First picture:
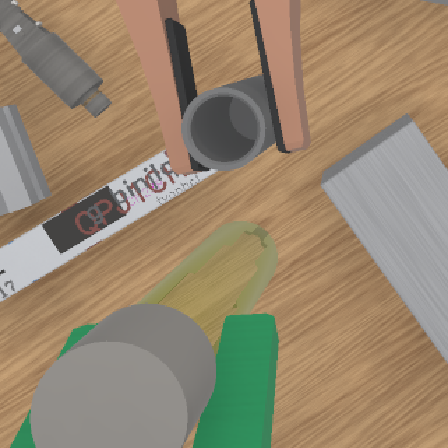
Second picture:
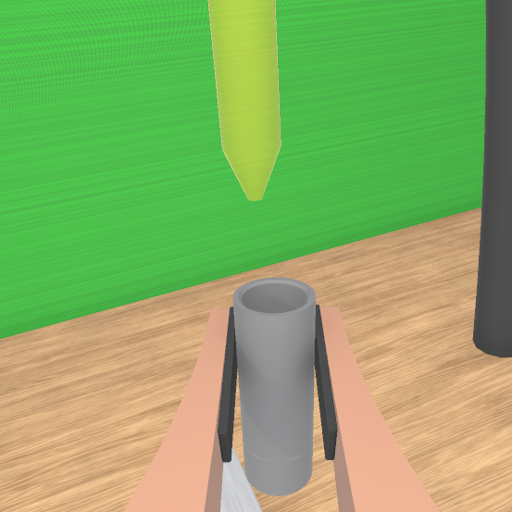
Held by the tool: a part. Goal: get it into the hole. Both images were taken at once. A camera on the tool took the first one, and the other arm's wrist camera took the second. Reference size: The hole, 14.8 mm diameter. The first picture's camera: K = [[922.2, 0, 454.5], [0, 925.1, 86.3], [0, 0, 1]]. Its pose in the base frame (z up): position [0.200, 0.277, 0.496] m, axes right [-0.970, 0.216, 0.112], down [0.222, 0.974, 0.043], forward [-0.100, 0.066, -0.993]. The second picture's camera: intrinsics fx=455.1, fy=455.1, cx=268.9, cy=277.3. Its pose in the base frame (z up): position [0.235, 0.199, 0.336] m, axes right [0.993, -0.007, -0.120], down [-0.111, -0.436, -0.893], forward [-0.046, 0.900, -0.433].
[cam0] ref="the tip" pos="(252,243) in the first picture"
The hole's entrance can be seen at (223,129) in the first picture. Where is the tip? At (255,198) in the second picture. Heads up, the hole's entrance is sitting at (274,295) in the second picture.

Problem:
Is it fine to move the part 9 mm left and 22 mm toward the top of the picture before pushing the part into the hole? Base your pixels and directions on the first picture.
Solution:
Yes. It's already straight, so go ahead.
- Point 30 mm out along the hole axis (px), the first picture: (187,147)
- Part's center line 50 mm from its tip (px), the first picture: (193,314)
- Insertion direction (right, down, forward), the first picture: [-0.02, -0.07, 1.00]
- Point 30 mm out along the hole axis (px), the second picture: (270,158)
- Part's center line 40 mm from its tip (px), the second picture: (242,17)
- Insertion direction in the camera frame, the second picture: [0.03, 0.90, 0.43]
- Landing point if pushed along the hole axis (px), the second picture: (257,255)
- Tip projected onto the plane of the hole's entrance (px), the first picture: (266,226)
